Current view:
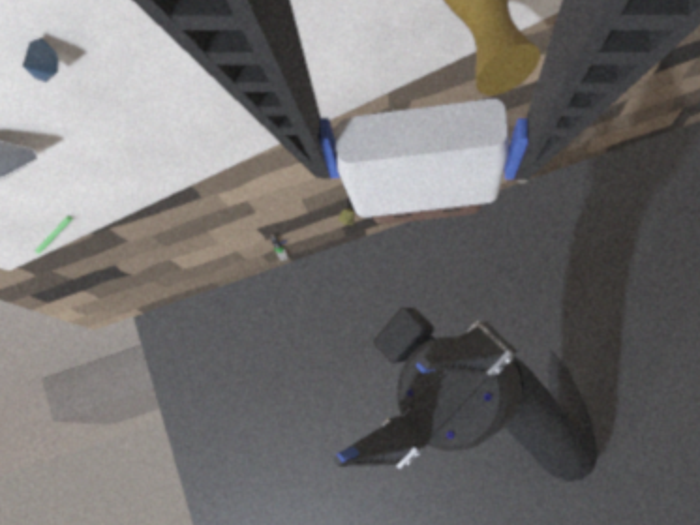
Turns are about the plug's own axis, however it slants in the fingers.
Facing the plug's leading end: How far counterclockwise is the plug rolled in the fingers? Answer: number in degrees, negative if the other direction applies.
-6
